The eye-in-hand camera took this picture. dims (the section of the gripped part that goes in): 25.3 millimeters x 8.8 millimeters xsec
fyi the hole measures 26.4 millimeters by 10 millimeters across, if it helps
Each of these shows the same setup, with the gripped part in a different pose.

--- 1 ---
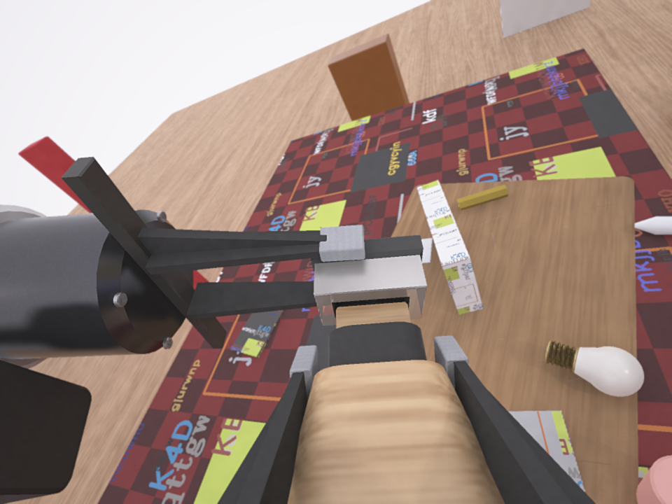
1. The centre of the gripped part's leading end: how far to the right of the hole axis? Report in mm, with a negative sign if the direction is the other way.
0.2

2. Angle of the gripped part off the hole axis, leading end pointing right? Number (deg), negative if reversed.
0

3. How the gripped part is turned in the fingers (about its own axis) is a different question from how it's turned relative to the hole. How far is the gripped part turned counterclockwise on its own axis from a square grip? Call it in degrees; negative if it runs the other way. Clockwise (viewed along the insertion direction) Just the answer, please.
0

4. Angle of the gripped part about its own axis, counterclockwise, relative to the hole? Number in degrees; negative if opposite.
0
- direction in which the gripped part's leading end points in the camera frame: [-0.03, -0.75, 0.66]
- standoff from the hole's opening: 1.2 mm

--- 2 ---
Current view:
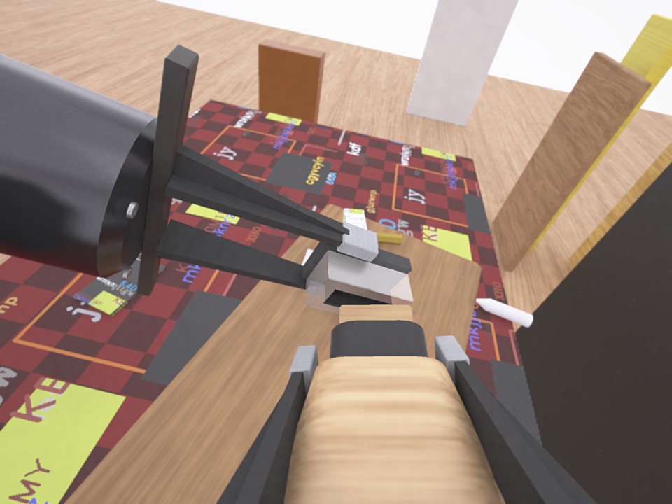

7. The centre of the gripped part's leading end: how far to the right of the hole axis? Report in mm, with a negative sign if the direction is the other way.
5.8

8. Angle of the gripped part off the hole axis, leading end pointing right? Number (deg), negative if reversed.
2

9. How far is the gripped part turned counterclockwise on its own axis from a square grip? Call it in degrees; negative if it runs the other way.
-4

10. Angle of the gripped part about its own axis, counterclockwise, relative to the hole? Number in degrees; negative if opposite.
29
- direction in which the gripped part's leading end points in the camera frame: [0.02, -0.71, 0.70]
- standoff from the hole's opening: 11.0 mm

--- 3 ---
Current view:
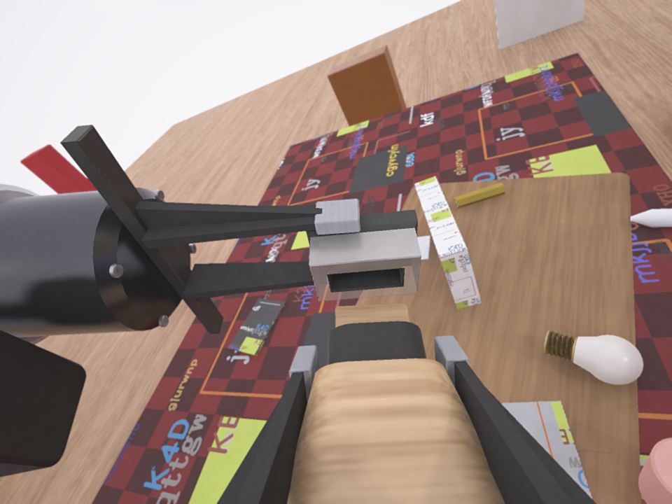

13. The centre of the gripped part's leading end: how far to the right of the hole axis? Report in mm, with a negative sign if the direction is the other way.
0.3

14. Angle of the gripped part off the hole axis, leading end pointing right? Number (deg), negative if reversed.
0

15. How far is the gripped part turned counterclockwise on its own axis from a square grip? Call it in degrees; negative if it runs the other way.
-4

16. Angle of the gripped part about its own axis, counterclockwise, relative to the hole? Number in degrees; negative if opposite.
-4
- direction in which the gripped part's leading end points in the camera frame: [-0.03, -0.74, 0.68]
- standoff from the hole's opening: 8.7 mm

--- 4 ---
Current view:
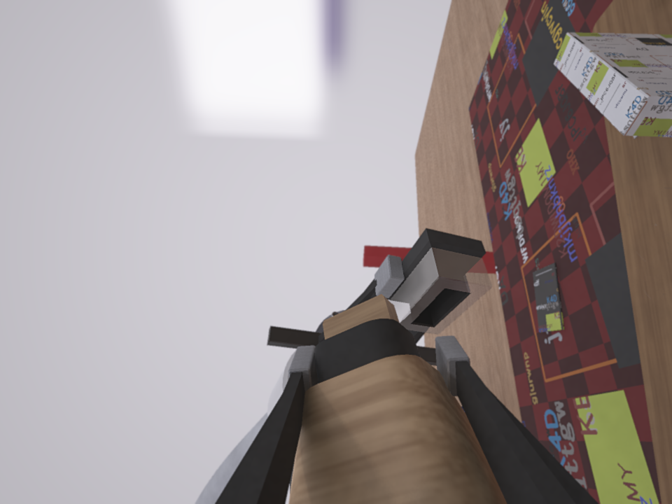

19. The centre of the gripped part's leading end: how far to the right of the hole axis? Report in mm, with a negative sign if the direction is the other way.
-30.5

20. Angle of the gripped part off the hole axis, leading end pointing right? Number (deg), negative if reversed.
-9

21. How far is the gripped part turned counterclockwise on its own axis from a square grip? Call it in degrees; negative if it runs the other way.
25

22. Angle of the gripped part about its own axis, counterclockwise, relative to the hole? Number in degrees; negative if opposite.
-41
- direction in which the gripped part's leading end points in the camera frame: [-0.17, -0.75, 0.64]
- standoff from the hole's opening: 6.3 mm

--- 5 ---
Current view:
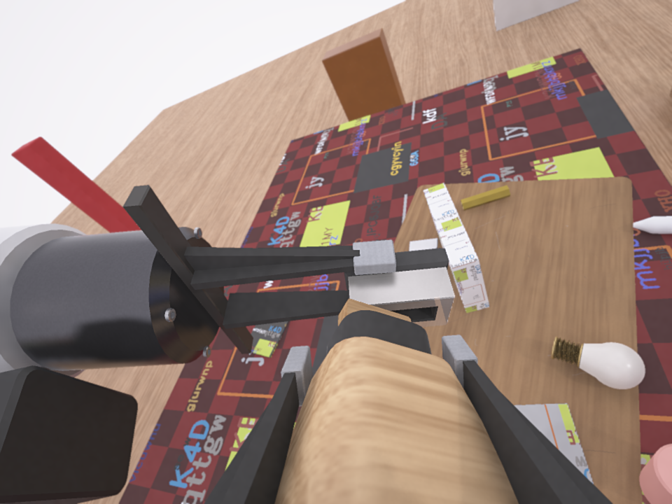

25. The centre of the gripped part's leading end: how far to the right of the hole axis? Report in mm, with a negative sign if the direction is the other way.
-10.1

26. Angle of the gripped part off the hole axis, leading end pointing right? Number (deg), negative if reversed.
2

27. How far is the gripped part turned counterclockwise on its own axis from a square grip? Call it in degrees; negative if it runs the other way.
-28

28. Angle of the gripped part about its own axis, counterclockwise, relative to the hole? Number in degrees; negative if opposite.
-28
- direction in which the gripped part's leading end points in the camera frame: [0.03, -0.60, 0.80]
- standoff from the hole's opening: 2.8 mm

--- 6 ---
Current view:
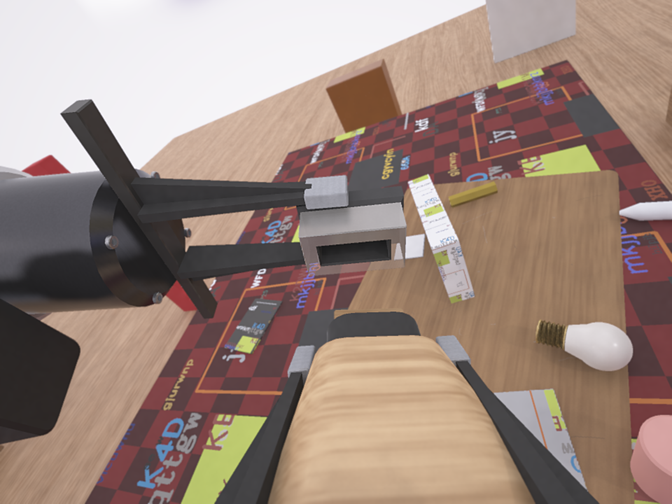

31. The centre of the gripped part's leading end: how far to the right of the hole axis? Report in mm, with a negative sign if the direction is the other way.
2.8

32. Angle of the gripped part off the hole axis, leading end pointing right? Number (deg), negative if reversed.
-2

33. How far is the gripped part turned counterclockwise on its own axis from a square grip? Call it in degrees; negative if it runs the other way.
-6

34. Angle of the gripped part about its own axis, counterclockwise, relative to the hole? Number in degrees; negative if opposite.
-6
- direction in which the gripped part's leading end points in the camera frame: [-0.04, -0.52, 0.85]
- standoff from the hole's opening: 18.1 mm
